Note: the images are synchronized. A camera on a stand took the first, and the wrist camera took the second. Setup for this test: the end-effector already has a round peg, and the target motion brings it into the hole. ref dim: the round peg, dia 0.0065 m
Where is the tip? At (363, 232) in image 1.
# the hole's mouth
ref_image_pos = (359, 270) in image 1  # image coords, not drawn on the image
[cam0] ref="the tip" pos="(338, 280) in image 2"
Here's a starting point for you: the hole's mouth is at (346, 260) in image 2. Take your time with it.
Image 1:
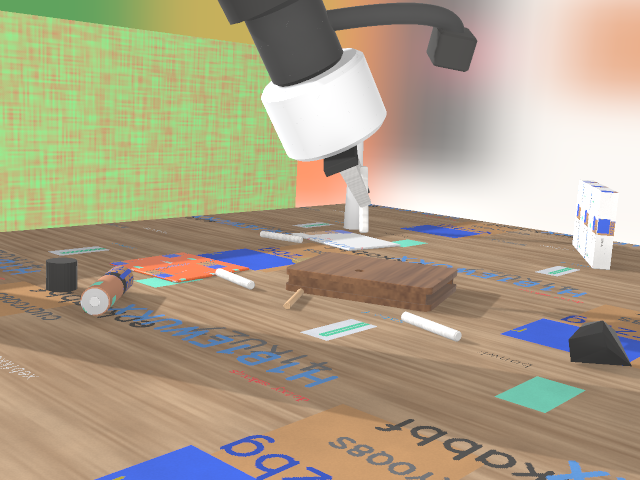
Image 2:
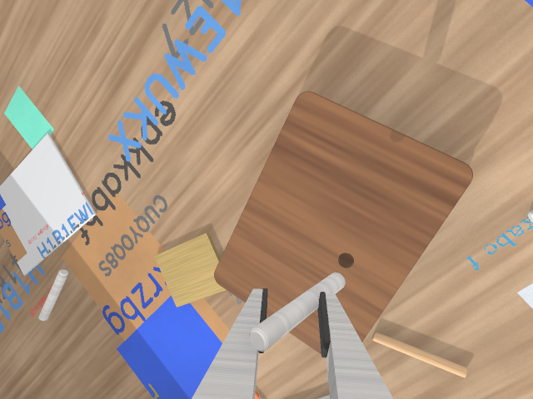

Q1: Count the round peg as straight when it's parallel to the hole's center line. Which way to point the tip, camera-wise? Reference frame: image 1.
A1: Away from the camera.
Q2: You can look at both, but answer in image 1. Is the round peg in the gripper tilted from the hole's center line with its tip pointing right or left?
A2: Right
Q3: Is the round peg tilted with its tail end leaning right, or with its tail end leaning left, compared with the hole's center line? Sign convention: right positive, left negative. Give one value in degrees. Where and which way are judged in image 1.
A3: -3
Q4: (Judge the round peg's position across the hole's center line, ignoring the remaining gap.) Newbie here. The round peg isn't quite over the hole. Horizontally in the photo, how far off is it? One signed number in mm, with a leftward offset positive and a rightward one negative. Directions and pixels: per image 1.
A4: -1 mm
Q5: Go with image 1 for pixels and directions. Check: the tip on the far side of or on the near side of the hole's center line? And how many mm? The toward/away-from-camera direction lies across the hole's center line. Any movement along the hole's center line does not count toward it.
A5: 0 mm
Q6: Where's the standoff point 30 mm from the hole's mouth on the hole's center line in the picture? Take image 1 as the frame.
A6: (362, 230)
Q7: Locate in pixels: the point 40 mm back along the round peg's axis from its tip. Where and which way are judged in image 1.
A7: (363, 178)
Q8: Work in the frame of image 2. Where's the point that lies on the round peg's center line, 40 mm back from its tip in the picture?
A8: (277, 325)
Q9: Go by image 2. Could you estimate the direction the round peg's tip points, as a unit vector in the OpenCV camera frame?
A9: [0.61, -0.13, 0.78]
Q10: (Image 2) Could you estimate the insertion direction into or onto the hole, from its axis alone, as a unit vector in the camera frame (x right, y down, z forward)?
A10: [0.34, -0.13, 0.93]
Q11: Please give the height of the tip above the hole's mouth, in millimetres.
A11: 29 mm
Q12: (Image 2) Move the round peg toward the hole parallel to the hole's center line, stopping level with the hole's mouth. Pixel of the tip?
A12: (346, 257)
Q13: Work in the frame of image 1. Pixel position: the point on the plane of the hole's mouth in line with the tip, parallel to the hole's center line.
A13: (361, 270)
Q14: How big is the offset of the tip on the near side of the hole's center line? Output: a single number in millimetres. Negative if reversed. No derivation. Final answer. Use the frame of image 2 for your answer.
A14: 1
